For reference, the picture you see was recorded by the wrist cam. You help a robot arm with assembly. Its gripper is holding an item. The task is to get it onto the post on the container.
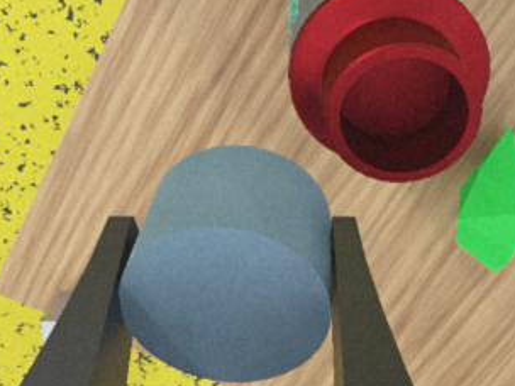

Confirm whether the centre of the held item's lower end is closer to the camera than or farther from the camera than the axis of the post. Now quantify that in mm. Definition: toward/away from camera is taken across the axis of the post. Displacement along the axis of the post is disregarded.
17.4 mm farther
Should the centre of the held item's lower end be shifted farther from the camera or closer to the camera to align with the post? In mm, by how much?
17.4 mm closer
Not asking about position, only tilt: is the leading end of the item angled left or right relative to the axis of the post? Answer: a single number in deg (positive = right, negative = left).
+3.5
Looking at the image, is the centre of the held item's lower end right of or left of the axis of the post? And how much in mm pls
31.9 mm left
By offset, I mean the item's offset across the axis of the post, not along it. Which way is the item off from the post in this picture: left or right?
left
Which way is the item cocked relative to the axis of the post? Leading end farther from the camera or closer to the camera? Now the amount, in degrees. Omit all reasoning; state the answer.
4.2° closer
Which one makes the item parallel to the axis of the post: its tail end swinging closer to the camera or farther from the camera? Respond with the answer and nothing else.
closer
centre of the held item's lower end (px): [241, 219]
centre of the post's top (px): [404, 117]
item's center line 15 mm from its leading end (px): [230, 277]
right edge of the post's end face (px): [480, 111]
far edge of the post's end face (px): [405, 181]
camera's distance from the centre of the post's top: 11.6 cm
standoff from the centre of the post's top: 3.0 mm
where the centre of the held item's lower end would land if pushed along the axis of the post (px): [242, 210]
